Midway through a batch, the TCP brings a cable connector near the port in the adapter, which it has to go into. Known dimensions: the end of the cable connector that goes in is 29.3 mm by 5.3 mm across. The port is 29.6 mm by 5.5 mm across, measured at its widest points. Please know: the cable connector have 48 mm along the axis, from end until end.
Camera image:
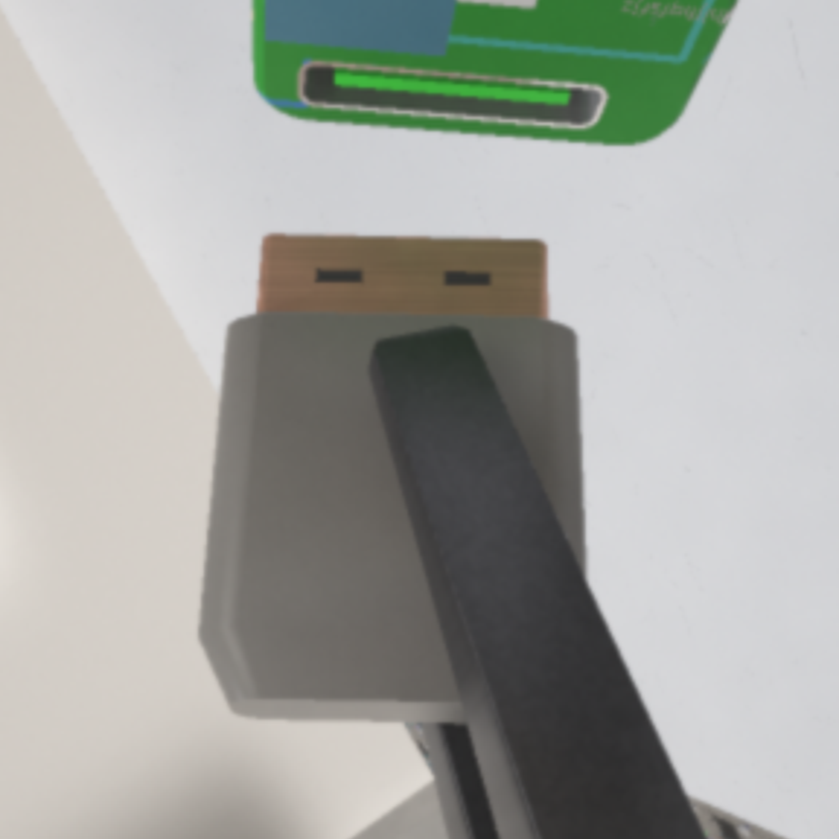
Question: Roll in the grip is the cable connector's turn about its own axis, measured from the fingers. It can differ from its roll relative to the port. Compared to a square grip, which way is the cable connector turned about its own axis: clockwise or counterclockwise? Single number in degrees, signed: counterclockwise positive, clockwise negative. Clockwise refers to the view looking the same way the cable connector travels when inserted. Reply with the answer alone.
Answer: 7
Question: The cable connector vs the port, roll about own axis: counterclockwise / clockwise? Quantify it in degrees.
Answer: 7° counterclockwise
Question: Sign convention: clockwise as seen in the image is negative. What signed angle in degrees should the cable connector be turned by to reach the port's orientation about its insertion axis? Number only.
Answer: -7
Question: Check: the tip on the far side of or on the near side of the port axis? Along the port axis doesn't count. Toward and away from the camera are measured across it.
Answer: far side
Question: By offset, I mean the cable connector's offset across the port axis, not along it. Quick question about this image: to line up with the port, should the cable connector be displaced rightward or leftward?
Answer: It should be displaced rightward.
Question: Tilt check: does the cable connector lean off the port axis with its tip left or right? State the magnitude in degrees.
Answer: 1° right
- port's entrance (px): [453, 95]
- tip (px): [404, 249]
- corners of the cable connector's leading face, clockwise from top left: [260, 231], [548, 237], [543, 266], [266, 260]
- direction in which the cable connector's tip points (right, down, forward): [0.01, -0.92, 0.39]
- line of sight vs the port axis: 50°
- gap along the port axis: 11 mm
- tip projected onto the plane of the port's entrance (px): [404, 162]
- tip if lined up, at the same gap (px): [454, 187]
